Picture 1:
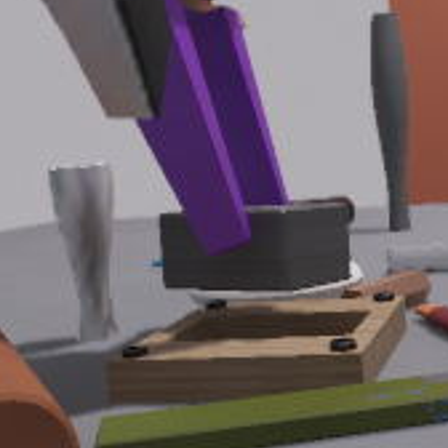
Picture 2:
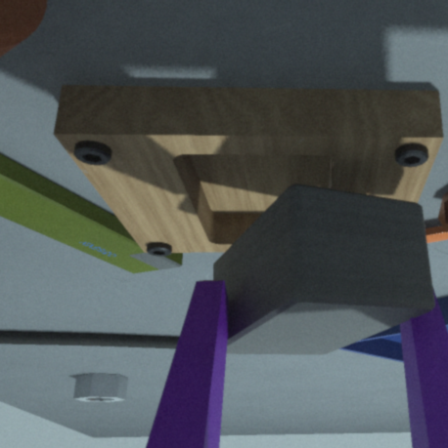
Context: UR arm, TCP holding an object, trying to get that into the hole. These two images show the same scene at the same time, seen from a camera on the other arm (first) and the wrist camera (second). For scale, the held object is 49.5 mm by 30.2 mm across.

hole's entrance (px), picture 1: (271, 325)
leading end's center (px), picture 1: (256, 284)
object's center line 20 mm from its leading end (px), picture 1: (252, 216)
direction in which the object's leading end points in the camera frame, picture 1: [0.06, 1.00, 0.06]
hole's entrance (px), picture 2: (262, 206)
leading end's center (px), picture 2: (308, 235)
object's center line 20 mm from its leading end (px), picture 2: (313, 322)
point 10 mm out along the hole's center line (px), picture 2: (261, 245)
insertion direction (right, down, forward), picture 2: [-0.03, -0.93, 0.36]
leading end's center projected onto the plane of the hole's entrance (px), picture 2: (308, 194)
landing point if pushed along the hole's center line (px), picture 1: (259, 318)

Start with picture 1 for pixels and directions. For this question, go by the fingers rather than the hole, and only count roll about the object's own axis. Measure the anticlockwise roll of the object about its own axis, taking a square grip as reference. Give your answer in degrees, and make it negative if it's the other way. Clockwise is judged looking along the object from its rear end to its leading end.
-25

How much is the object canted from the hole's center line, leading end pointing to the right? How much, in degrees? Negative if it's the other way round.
-1

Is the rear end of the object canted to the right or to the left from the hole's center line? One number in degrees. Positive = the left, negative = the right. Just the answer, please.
-1

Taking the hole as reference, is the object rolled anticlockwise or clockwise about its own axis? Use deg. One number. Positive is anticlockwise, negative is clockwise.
-25

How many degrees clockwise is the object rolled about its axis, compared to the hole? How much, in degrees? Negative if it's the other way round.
25

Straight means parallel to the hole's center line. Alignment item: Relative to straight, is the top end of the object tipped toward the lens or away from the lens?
The top end is tipped 3° away from the lens.

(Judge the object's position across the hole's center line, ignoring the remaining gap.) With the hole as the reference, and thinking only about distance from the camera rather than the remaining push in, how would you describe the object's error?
Further from the camera than the target

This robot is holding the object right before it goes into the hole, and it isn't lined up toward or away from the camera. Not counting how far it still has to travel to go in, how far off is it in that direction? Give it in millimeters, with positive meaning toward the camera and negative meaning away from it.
-13 mm

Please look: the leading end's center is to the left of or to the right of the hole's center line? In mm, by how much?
left, 3 mm

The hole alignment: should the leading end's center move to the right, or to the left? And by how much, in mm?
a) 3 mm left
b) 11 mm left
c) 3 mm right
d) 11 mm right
c

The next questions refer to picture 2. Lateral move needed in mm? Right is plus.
-11 mm

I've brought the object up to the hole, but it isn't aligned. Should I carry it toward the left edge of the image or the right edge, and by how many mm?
The left edge, 11 mm
